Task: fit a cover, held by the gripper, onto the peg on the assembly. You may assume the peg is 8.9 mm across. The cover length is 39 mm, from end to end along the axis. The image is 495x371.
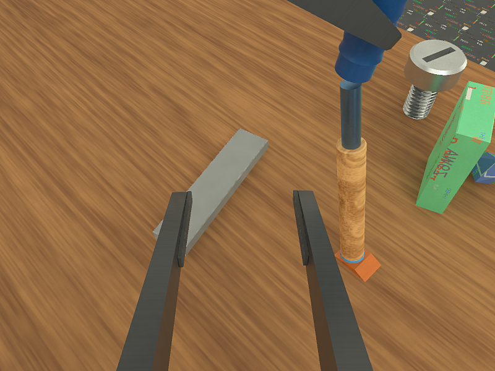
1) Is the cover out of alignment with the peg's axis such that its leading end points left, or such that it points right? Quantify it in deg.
left, 18.6°
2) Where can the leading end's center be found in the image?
(353, 71)
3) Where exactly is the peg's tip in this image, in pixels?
(350, 83)
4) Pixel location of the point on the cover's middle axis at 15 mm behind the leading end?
(365, 38)
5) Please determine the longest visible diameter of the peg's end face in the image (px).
22 px
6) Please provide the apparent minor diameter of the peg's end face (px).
12 px
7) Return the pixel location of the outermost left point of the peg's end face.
(339, 84)
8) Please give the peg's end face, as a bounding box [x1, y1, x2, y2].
[339, 78, 361, 89]
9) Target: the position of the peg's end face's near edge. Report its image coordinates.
(350, 89)
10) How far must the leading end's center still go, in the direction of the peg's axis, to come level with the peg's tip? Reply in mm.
5.2 mm
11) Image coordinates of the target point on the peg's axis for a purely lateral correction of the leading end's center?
(350, 72)
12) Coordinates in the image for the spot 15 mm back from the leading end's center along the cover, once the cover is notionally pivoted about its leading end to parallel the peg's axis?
(352, 36)
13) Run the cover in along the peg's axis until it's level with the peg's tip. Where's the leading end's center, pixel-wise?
(353, 82)
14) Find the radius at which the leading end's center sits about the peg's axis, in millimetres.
1.3 mm
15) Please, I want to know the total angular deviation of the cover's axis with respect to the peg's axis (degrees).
19.1°
